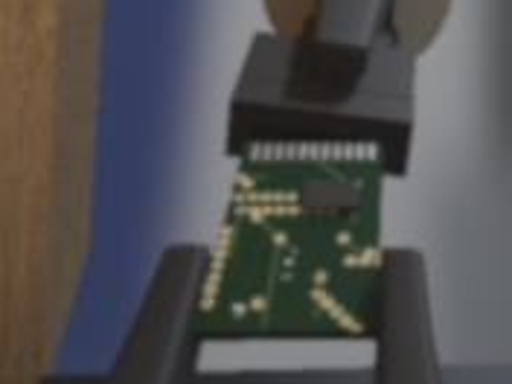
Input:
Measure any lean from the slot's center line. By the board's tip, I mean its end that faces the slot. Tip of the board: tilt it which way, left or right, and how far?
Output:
2° to the right
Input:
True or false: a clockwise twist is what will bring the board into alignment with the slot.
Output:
True
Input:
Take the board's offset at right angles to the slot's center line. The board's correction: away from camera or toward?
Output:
Away from the camera.
